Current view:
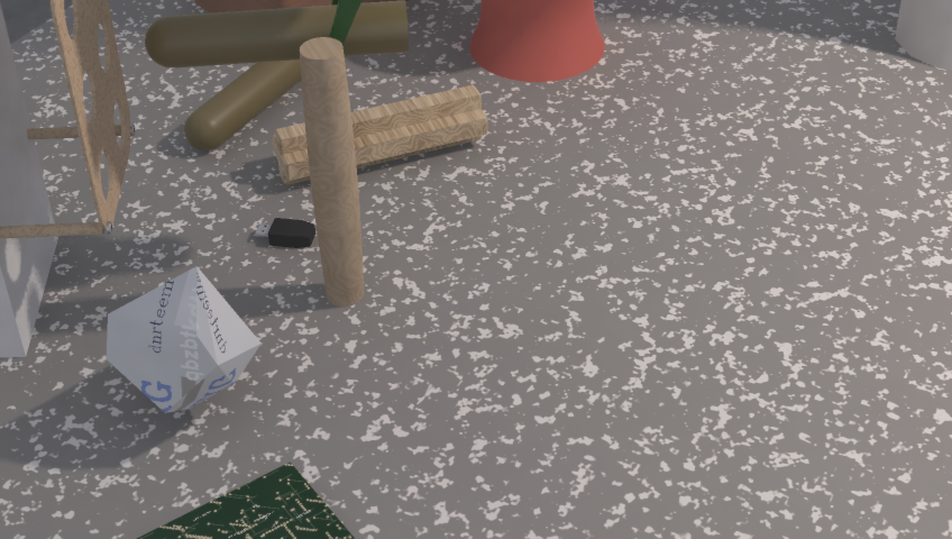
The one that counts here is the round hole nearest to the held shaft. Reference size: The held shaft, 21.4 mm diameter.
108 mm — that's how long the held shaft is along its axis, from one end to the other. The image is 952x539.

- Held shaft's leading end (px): (145, 43)
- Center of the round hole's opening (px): (103, 46)
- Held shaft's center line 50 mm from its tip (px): (267, 35)
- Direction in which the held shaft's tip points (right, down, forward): [-1.00, 0.08, -0.06]
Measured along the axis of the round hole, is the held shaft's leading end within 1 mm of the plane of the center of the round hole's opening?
No
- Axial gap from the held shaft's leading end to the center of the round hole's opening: 17.0 mm
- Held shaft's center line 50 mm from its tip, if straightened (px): (267, 38)
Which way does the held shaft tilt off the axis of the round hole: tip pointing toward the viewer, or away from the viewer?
Toward
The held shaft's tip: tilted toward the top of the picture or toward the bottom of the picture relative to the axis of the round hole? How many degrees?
Down, 2 degrees
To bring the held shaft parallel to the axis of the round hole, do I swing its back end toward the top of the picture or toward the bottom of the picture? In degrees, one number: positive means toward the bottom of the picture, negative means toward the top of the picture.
2
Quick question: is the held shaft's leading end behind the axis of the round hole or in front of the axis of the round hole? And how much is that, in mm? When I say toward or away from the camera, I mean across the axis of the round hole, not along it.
Behind, 1.0 mm
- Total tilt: 3 degrees
